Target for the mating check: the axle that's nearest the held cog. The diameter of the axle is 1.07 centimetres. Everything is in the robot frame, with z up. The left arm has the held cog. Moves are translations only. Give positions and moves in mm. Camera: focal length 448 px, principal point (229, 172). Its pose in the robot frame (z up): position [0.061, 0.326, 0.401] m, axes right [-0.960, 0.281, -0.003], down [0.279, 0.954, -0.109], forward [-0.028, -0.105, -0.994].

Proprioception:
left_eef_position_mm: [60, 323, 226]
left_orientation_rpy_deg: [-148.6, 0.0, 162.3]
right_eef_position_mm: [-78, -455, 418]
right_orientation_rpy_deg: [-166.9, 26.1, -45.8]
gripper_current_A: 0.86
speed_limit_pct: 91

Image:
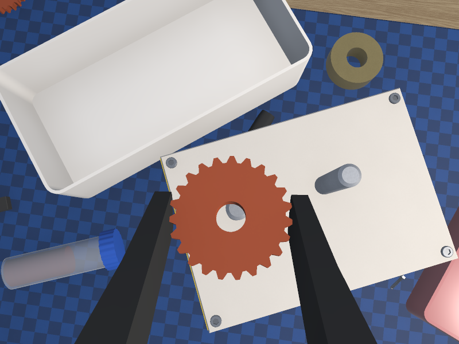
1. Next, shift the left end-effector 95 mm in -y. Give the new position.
[60, 228, 226]

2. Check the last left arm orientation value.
[-148.6, 0.0, 162.3]
